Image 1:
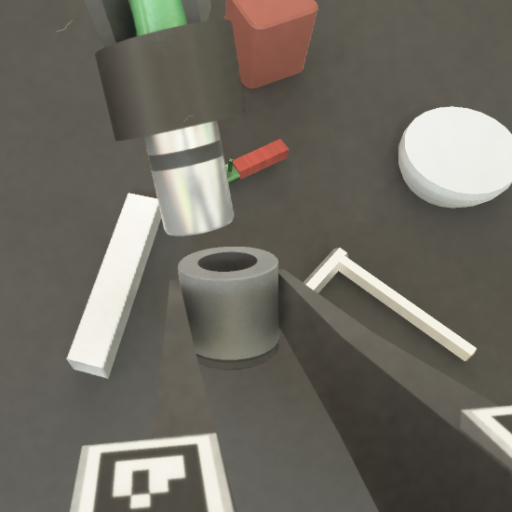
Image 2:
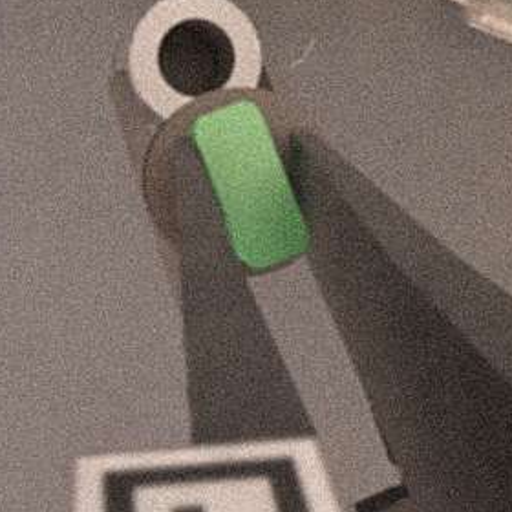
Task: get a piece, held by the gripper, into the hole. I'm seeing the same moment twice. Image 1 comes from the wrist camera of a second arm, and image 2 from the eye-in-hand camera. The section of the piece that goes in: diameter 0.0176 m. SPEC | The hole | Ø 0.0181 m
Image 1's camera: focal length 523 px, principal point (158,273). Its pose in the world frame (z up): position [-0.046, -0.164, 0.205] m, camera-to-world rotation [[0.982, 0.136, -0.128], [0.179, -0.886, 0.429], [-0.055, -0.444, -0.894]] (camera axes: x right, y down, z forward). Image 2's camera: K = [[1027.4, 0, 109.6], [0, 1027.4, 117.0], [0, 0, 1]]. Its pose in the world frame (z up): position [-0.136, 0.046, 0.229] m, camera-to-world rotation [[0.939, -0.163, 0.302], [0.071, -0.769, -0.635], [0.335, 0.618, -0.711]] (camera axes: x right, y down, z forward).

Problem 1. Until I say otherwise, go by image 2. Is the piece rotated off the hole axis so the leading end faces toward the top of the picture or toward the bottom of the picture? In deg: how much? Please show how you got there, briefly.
Leading end at (214,174)
50 mm back along its center line: (246,183)
If it were straight, that would be at (287,181)
The difference has a component of 1.6 px toward the bottom of the picture
At about 6.38 px/mm, that's 1.6 / 6.38 = 0.3 mm
Its back end leans asin(0.3 / 50) = 0° that way
Answer: 0°
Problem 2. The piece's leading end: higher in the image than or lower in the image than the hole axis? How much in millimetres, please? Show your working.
Leading end at (214,174), hole at (196,57)
Gap along the axis ≈ 18.6 mm
Pushed straight in, it lands at (195,172)
Its miss has a component of 115.1 px toward the bottom of the picture
Scale that way ≈ 4.47 px/mm
Offset = 115.1 / 4.47 = 25.7 mm
Answer: lower, 25.7 mm
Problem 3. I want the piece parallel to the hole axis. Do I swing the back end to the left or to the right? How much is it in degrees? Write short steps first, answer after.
Leading end at (214,174)
50 mm back along its center line: (246,183)
If it were straight, that would be at (287,181)
The difference has a component of 40.6 px to the left
At about 6.19 px/mm, that's 40.6 / 6.19 = 6.6 mm
Its back end leans asin(6.6 / 50) = 8° that way, so its leading end points to the right
Answer: right, 8°
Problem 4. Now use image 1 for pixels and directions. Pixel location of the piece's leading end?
(199,225)
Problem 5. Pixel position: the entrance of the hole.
(227,261)
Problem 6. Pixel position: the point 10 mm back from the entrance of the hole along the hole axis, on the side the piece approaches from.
(225,229)
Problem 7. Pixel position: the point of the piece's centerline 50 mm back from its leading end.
(156,8)
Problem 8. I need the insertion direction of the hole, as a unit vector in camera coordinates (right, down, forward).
[0.09, 0.93, 0.34]
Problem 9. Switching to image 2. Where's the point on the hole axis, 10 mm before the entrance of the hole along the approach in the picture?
(206,53)
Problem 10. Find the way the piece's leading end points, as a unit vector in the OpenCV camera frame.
[0.00, 0.03, 1.00]
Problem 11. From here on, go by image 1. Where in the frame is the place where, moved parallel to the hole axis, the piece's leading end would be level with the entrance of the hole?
(203,294)
